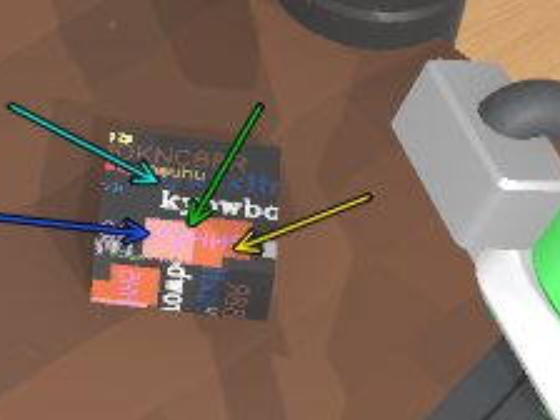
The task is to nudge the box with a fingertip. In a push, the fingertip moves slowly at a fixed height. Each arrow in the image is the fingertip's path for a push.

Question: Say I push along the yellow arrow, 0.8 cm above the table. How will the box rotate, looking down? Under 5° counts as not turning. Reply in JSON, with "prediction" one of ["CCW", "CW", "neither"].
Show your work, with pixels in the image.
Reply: The push goes from (368, 197) to (237, 248).
In the image, it goes mostly left.
The center of mass is at (187, 223). Projected to the push's height, it's at (185, 234).
The push's line passes below the center of mass.
Pushing left, below the center of mass, turns it clockwise.
Answer: {"prediction": "CW"}
